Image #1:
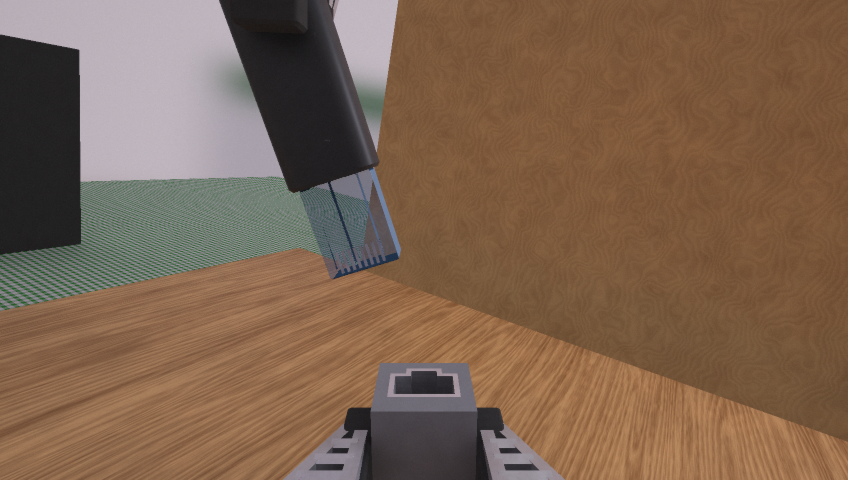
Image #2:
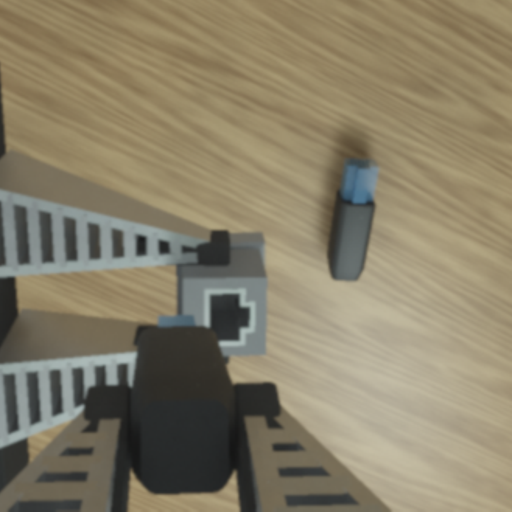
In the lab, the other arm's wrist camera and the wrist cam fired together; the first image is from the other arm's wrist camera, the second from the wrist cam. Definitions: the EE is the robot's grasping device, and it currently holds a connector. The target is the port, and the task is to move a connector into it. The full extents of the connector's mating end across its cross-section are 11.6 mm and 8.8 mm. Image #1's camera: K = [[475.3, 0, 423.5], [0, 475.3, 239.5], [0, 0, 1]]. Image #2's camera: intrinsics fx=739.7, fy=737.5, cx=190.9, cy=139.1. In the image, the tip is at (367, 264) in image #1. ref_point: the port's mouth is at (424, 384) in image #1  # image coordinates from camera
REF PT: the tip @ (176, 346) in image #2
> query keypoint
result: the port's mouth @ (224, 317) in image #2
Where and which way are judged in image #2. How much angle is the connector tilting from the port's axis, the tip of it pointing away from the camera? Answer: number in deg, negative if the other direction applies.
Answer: 17

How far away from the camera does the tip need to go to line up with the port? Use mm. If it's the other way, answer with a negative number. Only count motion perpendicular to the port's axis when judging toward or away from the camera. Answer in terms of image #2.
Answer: 10.1

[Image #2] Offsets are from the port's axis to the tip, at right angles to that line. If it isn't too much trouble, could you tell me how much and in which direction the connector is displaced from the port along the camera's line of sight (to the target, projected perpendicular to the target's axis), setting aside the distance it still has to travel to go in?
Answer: 10.1 mm toward the camera
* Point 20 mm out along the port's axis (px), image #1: (424, 290)
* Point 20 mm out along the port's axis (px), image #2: (231, 366)
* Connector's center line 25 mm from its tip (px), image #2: (179, 384)
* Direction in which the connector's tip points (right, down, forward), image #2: [-0.04, 0.05, 1.00]
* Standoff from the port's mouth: 28.2 mm
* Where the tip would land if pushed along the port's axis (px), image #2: (176, 280)
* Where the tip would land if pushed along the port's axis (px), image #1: (371, 415)
